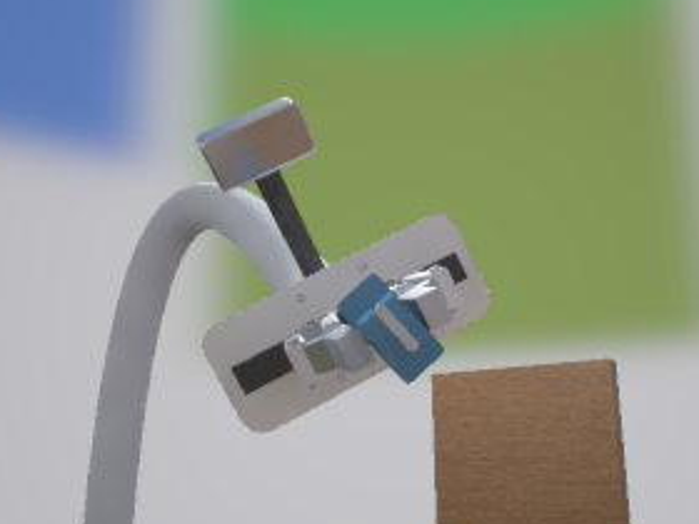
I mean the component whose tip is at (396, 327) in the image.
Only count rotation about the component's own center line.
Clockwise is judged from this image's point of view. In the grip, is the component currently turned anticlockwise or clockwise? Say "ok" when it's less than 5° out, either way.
anticlockwise
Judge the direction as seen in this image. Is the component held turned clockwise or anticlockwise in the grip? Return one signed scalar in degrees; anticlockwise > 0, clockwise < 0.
15
